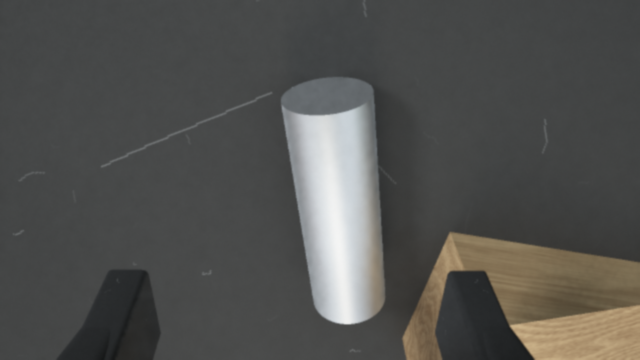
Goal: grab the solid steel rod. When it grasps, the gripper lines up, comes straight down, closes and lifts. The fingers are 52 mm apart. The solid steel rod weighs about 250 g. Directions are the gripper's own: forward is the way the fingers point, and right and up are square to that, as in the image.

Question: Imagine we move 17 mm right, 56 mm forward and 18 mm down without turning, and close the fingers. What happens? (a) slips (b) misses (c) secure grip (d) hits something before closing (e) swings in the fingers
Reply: c

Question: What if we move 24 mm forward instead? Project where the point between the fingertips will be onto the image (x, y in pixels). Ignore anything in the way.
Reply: (300, 223)

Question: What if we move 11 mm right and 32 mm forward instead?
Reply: (345, 202)

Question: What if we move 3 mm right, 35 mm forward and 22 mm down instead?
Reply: (310, 263)

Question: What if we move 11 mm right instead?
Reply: (356, 302)

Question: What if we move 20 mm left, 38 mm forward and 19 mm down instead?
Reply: (222, 247)
